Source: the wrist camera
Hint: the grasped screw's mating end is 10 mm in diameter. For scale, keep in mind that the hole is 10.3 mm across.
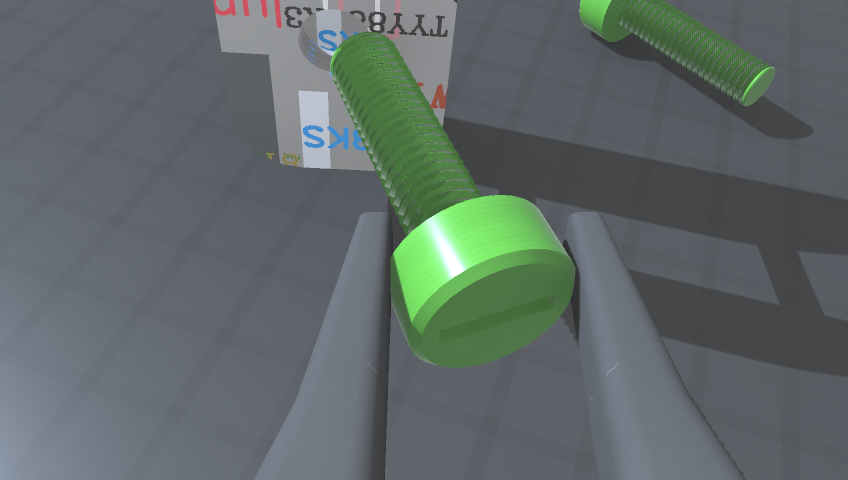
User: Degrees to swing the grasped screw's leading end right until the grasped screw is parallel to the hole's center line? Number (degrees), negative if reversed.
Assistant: +21

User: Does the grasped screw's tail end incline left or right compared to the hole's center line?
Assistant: Right

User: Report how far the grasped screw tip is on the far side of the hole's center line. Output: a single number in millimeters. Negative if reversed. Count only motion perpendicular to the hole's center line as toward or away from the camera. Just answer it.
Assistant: +0.6

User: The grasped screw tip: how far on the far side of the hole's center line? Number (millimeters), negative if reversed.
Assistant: +0.6

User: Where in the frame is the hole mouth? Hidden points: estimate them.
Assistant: (334, 41)

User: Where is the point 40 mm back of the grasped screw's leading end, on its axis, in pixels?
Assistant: (475, 276)

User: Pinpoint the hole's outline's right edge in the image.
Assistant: (371, 47)

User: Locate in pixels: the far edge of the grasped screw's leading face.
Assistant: (359, 89)

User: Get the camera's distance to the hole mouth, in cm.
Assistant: 10.8 cm

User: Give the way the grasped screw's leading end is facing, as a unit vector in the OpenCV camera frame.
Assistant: [-0.35, -0.73, 0.59]

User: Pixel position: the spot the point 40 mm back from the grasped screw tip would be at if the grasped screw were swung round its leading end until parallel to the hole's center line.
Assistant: (342, 289)

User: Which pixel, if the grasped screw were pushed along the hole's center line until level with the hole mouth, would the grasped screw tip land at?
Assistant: (364, 49)
